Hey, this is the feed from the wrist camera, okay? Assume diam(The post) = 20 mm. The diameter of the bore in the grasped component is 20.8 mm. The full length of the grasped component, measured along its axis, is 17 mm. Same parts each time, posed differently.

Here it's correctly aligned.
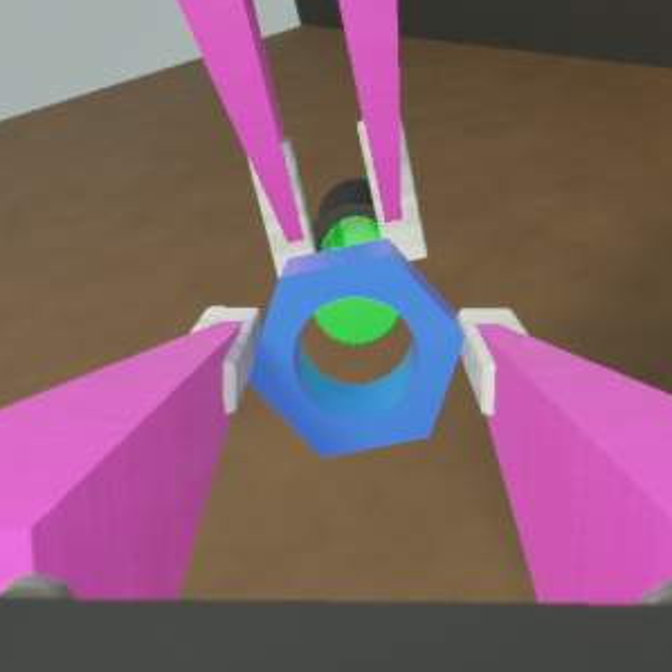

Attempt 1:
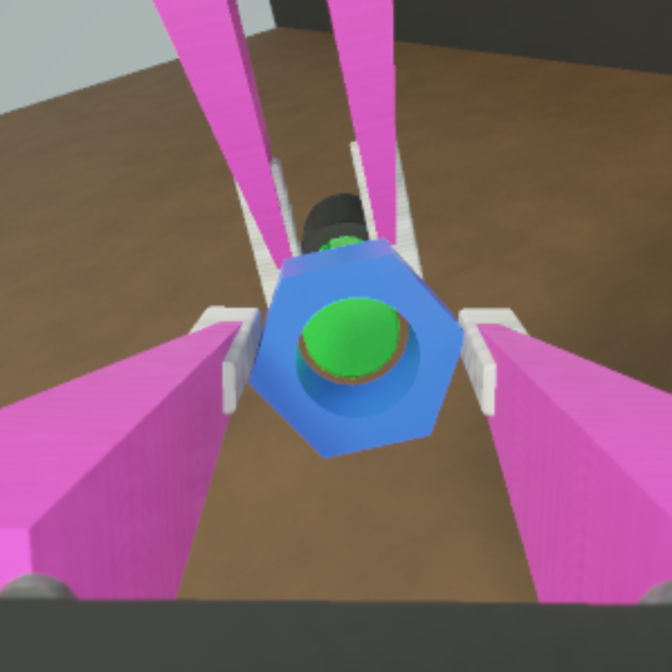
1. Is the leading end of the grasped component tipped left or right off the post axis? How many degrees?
2° left

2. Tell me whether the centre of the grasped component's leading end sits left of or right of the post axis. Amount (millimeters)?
0.1 mm left
